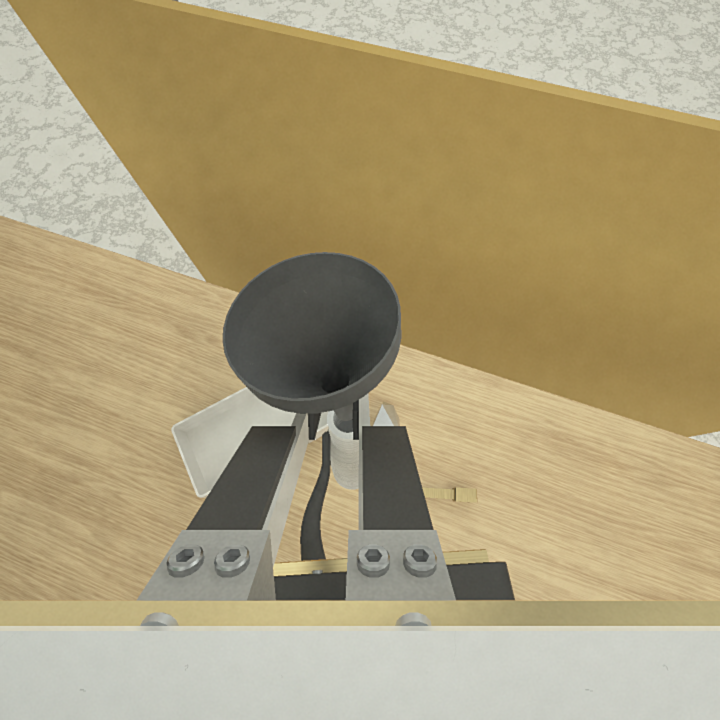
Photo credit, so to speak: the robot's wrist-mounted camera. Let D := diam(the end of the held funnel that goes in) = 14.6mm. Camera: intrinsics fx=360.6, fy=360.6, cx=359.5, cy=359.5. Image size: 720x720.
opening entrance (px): (348,418)
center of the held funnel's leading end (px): (346,410)
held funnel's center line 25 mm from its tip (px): (338,389)
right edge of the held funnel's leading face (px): (357,408)
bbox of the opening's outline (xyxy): [333, 404, 363, 432]
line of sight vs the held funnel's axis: 23 degrees
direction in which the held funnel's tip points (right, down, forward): [0.11, 0.49, 0.86]
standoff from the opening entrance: 12 mm
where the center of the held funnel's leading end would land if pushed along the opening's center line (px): (347,418)
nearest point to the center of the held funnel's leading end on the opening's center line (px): (347,410)
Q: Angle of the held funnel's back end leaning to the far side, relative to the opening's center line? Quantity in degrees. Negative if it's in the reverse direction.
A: 1
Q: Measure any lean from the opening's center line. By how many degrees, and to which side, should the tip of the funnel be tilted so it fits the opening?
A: 6° to the left
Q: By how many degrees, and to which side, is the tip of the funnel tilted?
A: 6° to the right
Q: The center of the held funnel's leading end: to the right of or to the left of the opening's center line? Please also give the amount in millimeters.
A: 1 mm left
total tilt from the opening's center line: 7 degrees
